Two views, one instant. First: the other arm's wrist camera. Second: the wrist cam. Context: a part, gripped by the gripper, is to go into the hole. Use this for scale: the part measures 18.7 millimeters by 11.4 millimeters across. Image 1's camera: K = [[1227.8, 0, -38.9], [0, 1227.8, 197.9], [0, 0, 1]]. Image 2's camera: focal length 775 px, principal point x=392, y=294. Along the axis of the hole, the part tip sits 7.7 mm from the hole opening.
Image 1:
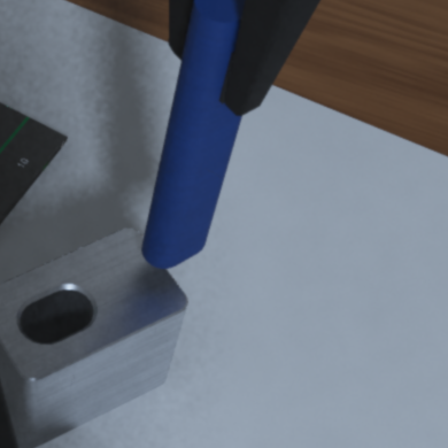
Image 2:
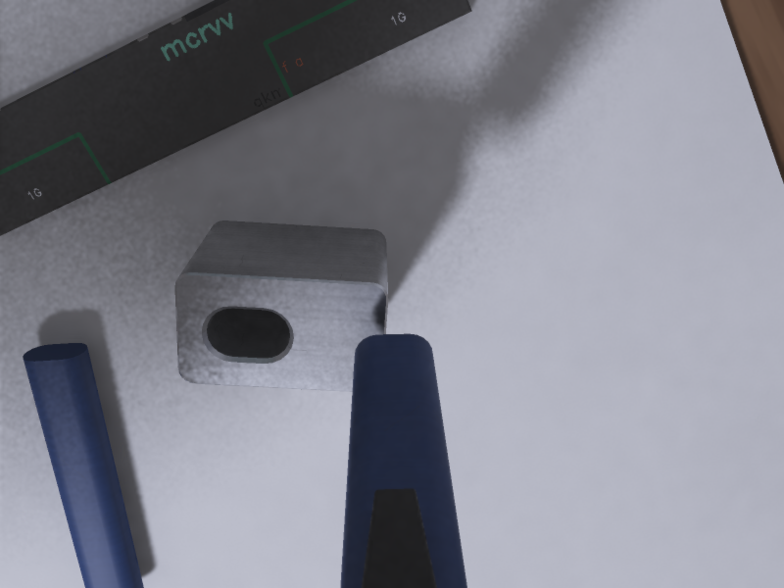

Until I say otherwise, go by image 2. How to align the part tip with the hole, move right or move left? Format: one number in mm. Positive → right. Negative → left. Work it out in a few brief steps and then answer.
Leading end at x=393, y=355, hole at x=247, y=335
Gap along the axis ≈ 7.7 mm
Pushed straight in, it lands at x=393, y=341
Its miss has a component of 144.6 px right
Scale that way ≈ 4.07 px/mm
Offset = 144.6 / 4.07 = 35.5 mm
Answer: -35.5
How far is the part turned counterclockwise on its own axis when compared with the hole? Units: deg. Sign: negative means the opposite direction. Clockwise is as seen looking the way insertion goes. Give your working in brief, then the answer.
Across its leading end, its midline runs from x=355, y=356 to x=432, y=354
Matched to the hole, that would run from x=355, y=353 to x=432, y=357
So it's rolled about 5° counterclockwise
Answer: 5
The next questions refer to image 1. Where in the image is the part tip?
x=173, y=244
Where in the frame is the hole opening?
x=57, y=313
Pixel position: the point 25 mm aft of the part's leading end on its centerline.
x=187, y=189
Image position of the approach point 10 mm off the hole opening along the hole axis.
x=59, y=294
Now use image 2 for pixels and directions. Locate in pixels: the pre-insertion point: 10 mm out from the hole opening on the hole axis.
x=241, y=353
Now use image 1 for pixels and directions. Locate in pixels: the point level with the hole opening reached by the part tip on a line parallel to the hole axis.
x=169, y=260
